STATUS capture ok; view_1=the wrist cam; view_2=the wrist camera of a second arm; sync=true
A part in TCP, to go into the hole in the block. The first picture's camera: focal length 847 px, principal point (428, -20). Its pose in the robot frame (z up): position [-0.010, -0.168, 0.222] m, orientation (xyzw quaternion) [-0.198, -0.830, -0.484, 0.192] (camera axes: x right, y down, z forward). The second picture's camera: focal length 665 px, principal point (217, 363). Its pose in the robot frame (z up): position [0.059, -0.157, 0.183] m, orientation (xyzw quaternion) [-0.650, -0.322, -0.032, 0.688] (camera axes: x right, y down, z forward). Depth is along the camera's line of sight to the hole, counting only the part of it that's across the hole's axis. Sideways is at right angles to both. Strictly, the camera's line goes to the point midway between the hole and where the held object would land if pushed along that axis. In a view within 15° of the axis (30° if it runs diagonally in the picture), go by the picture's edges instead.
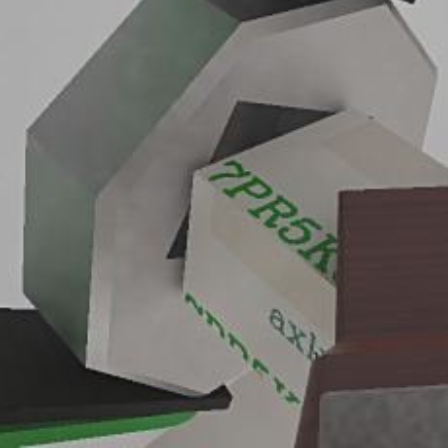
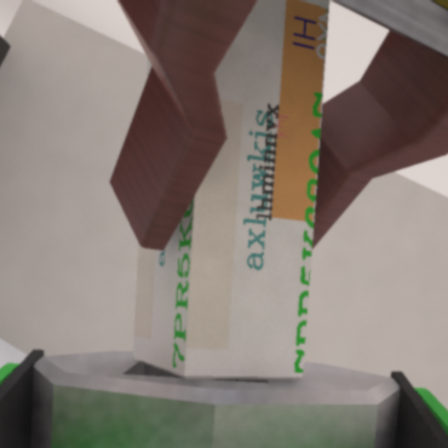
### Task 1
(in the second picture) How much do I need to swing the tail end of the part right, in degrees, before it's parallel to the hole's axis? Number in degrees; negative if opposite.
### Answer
0

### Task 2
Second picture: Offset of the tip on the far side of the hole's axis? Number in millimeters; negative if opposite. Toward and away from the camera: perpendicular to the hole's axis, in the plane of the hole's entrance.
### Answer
-0.9

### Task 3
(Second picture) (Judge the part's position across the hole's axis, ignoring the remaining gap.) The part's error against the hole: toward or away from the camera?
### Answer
Toward

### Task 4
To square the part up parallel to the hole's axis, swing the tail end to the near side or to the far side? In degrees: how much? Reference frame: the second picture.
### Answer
0°

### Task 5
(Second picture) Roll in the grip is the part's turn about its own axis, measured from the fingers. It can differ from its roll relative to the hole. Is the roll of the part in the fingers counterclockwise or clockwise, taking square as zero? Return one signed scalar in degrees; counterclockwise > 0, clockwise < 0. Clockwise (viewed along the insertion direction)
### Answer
-15

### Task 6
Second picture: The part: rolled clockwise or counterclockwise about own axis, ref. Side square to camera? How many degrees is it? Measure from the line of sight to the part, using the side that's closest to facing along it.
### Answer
Counterclockwise, 23°

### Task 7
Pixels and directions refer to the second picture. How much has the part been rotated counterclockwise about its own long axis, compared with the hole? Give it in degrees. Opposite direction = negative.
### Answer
23
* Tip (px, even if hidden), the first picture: (270, 195)
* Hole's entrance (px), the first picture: (280, 180)
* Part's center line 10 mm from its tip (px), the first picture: (315, 230)
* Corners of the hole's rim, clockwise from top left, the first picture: (237, 100), (373, 116), (314, 245), (165, 259)
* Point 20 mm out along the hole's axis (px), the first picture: (375, 253)
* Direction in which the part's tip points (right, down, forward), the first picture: [-0.75, -0.37, 0.55]
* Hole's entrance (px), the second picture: (198, 368)
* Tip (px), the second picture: (211, 369)
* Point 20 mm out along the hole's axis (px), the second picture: (205, 259)
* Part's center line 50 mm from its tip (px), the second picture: (227, 87)
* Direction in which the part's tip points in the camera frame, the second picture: [-0.06, 0.99, 0.09]
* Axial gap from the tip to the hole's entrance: 0.2 mm
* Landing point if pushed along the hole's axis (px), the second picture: (211, 370)
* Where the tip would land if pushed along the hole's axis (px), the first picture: (269, 194)
